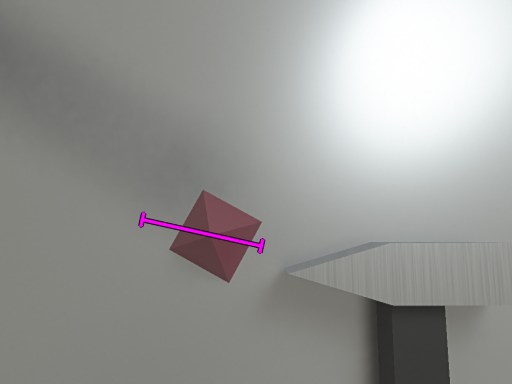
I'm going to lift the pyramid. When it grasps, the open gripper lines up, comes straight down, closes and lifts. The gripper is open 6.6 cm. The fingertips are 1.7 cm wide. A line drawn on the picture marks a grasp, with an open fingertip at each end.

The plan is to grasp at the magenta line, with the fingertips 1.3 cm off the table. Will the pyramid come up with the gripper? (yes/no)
no

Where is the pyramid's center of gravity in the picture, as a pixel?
(214, 235)
